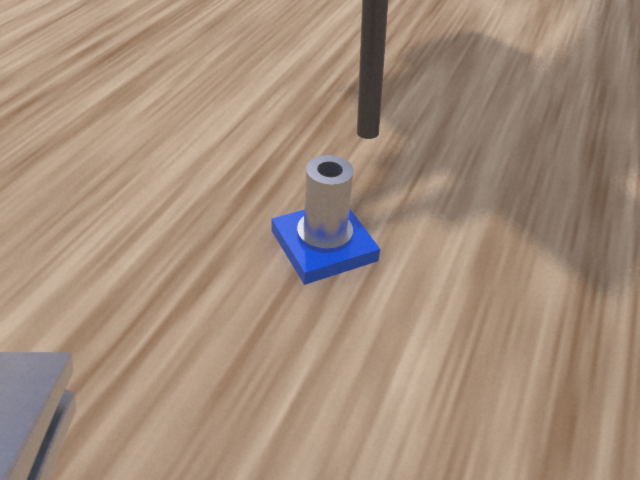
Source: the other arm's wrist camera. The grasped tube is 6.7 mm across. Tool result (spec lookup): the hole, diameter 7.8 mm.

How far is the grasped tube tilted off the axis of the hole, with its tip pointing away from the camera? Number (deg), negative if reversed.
-1
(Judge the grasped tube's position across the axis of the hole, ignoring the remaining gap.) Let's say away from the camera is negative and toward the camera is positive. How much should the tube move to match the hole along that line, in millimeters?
+6.2 mm
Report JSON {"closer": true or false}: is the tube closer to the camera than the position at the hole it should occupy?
{"closer": false}
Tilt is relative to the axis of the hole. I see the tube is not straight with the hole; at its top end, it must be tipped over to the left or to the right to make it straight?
It must be tipped to the right.
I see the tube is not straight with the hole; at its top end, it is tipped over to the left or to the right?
It is tipped to the left.
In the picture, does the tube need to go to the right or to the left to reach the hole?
It needs to go to the left.
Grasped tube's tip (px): [367, 132]
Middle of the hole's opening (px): [330, 169]
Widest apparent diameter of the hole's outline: 26 px
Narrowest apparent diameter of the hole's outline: 16 px
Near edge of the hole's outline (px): [328, 177]
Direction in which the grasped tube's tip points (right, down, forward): [0.00, 0.74, 0.67]
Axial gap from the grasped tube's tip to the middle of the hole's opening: 10.3 mm
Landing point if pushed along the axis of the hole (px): [364, 160]
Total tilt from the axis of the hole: 4°
